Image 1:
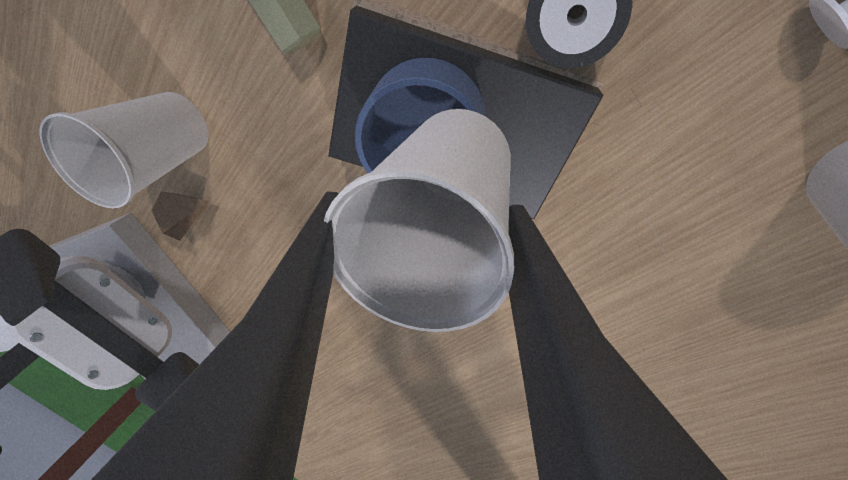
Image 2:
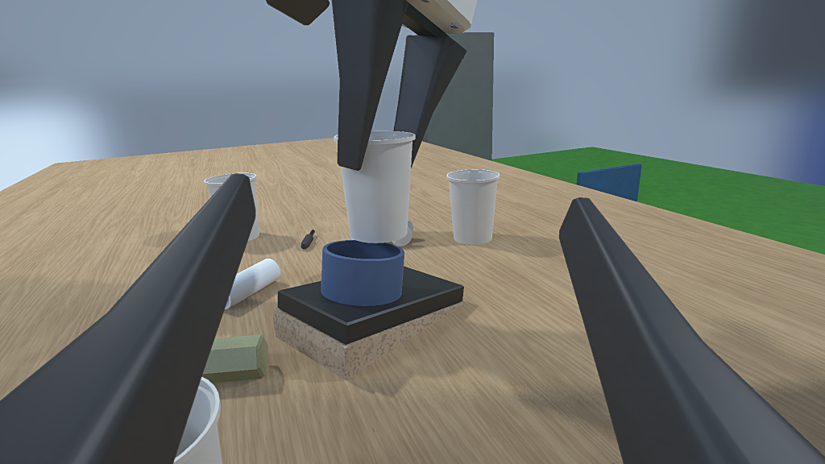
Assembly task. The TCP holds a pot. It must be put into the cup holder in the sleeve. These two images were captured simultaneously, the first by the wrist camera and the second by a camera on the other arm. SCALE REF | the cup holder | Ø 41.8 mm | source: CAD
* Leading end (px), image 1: (459,159)
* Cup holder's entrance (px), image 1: (419,145)
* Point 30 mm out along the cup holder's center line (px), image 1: (407,188)
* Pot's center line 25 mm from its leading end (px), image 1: (443,194)
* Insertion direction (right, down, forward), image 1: [0.11, -0.60, 0.79]
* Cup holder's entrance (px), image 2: (364,249)
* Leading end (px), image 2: (378,233)
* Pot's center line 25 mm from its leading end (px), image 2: (377,192)
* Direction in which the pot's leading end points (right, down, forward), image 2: [0.01, 0.95, 0.32]
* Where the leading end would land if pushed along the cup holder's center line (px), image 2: (378,244)
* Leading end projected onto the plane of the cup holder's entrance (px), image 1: (460,150)

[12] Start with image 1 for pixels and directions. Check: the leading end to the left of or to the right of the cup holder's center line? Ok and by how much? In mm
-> Right, 14 mm

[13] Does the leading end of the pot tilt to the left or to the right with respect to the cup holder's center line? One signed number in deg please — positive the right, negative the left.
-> 9

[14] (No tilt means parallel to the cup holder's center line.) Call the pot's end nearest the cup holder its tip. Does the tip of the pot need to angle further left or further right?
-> Further left

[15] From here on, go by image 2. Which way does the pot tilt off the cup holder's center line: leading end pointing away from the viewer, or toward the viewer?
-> Away

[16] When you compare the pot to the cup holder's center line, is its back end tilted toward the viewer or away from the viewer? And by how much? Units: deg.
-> Toward, 7 degrees
